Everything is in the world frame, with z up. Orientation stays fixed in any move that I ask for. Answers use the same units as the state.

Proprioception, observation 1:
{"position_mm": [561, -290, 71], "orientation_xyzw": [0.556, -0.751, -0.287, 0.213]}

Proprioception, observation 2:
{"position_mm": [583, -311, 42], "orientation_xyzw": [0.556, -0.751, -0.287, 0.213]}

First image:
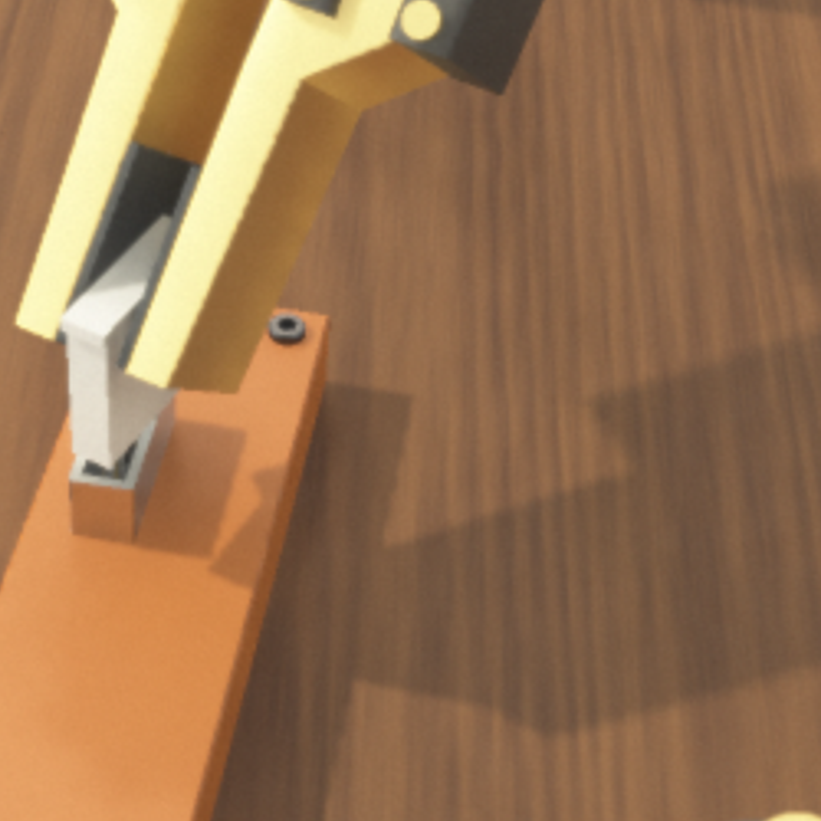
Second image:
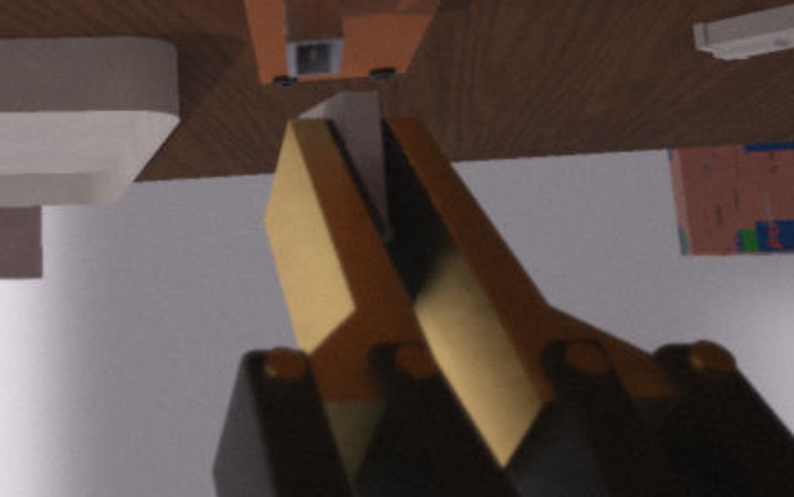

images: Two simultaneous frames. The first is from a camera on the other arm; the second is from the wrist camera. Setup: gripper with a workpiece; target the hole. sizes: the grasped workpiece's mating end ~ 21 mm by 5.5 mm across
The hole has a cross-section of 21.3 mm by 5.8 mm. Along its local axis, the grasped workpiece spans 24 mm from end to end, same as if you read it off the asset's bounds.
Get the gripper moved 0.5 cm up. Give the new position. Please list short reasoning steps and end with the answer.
Now at [583, -311, 42]
Move by [0, 0, 5]
x: 583 + 0 = 583
y: -311 + 0 = -311
z: 42 + 5 = 47
Answer: [583, -311, 47]
